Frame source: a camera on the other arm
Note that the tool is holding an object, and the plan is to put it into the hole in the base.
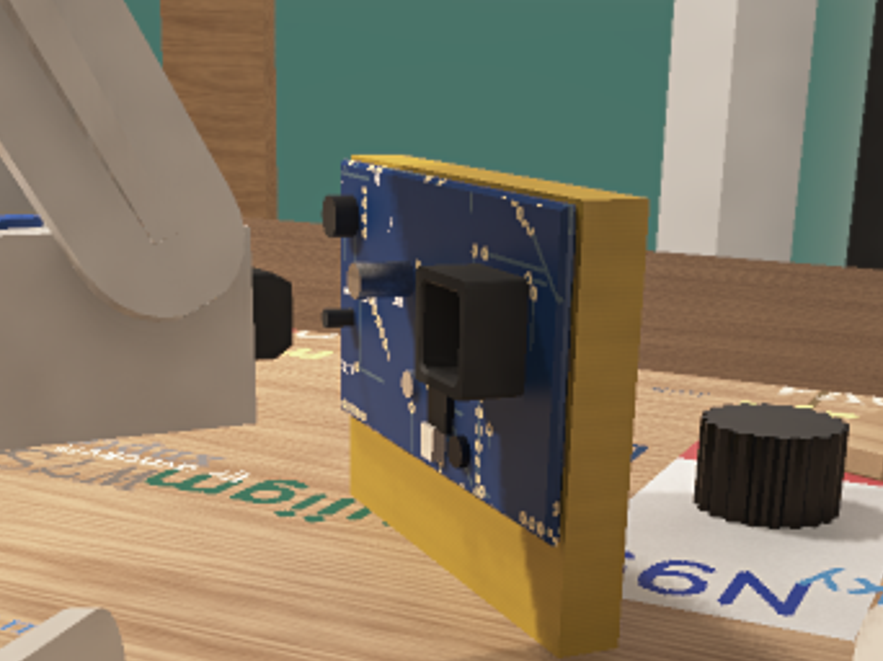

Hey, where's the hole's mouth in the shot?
[438, 332]
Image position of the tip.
[281, 310]
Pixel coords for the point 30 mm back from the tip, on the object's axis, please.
[38, 326]
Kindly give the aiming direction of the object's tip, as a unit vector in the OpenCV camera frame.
[0.89, -0.13, 0.44]
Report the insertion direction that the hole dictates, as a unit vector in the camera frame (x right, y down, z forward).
[0.91, -0.11, 0.40]
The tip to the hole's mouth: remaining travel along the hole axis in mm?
21.3 mm
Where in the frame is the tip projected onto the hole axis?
[284, 341]
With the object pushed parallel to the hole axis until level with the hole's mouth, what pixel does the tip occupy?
[435, 302]
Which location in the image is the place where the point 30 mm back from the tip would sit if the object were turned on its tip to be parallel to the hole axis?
[35, 323]
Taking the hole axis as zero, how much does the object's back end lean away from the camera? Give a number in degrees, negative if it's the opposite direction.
-3
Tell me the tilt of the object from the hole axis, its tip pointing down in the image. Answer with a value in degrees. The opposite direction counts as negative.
-1
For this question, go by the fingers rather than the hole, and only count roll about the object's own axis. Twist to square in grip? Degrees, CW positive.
-18°
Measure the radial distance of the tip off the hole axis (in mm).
3.9 mm
